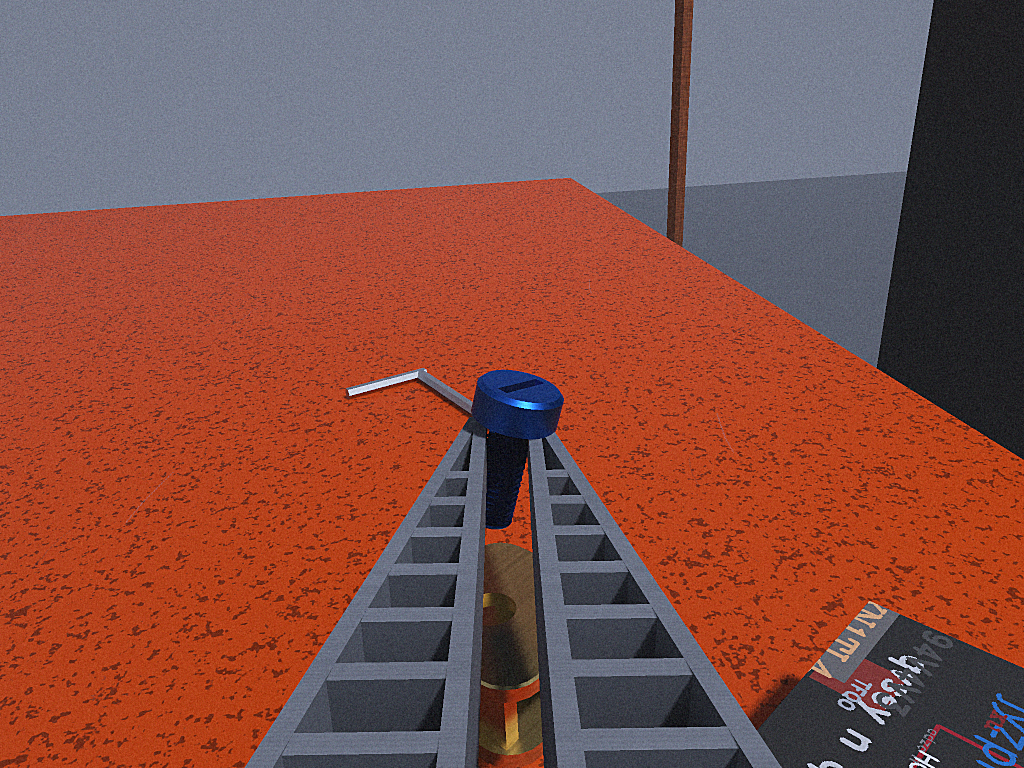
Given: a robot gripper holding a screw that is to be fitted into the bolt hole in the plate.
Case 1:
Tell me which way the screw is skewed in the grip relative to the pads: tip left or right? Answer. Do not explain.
Left
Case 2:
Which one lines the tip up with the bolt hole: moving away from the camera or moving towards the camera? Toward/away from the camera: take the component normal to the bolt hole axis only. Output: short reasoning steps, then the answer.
Tip at (490, 518), bolt hole at (491, 608)
Gap along the axis ≈ 13.2 mm
Pushed straight in, it lands at (494, 577)
Its miss has a component of 30.9 px away from the camera
Scale that way ≈ 3.46 px/mm
Offset = 30.9 / 3.46 = 8.9 mm
So: Towards
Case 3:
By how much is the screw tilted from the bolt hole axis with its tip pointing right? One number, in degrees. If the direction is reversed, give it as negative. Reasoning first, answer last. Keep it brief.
Tip at (490, 518)
20 mm back along its center line: (513, 421)
If it were straight, that would be at (484, 420)
The difference has a component of 29.1 px right
At about 5.76 px/mm, that's 29.1 / 5.76 = 5.1 mm
Its top leans asin(5.1 / 20) = 15° that way, so its tip points left
So: -15
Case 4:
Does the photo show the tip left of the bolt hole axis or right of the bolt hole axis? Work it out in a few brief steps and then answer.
Tip at (490, 518), bolt hole at (491, 608)
Gap along the axis ≈ 13.2 mm
Pushed straight in, it lands at (494, 577)
Its miss has a component of 4.6 px right
Scale that way ≈ 5.41 px/mm
Offset = 4.6 / 5.41 = 0.9 mm
So: Right
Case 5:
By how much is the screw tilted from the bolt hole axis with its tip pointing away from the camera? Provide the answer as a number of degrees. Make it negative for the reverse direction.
0
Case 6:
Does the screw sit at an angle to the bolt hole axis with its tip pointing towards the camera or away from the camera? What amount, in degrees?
0°
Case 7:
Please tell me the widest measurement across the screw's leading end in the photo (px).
42 px
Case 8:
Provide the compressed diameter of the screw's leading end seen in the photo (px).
22 px
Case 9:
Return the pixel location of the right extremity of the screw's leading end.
(510, 521)
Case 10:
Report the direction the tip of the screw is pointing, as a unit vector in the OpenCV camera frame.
[-0.21, 0.91, 0.37]
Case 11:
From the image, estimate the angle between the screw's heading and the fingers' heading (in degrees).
91°
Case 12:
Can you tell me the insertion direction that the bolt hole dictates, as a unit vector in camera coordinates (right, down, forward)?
[0.04, 0.92, 0.39]
